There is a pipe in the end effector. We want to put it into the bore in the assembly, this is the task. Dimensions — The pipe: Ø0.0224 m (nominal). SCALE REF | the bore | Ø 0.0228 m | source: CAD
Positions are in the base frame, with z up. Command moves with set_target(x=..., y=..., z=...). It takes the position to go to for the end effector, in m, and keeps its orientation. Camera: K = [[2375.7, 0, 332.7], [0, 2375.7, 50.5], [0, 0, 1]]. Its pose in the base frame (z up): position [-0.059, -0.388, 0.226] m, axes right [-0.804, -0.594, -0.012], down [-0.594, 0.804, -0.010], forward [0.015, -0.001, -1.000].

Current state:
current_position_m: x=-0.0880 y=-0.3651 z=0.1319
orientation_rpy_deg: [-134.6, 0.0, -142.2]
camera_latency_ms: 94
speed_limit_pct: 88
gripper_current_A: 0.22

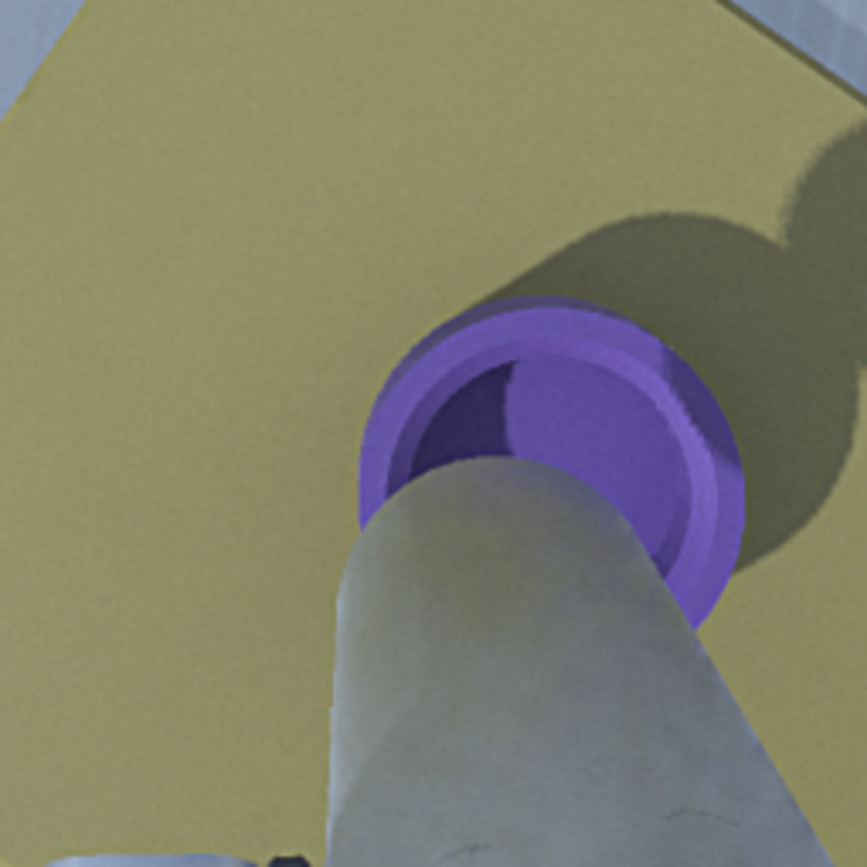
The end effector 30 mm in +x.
set_target(x=-0.0580, y=-0.3651, z=0.1319)
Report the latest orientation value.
[-134.6, 0.0, -142.2]
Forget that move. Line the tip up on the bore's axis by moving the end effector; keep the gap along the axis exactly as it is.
set_target(x=-0.0905, y=-0.3713, z=0.1319)
